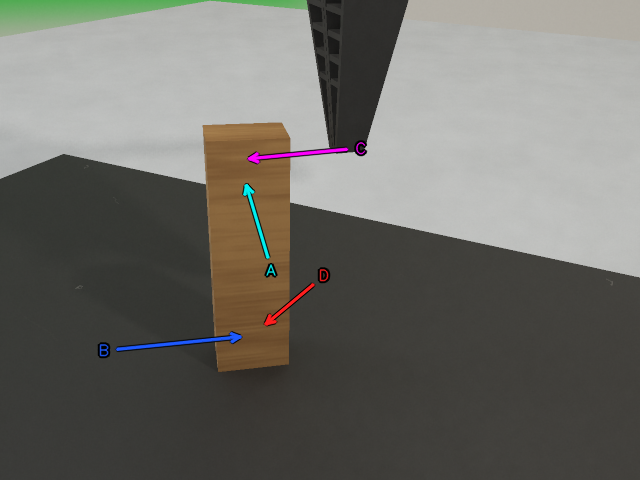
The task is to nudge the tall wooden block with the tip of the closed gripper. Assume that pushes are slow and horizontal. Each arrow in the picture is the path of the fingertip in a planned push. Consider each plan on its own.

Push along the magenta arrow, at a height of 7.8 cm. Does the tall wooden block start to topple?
Yes

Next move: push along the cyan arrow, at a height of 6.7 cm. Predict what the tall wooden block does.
It starts to tip over.

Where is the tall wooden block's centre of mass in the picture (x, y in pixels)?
[248, 252]
